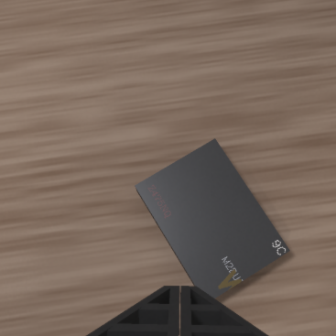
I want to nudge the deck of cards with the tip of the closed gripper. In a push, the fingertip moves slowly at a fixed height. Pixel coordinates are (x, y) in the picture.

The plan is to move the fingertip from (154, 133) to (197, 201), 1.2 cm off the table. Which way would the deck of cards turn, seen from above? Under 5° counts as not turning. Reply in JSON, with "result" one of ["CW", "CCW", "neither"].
{"result": "neither"}
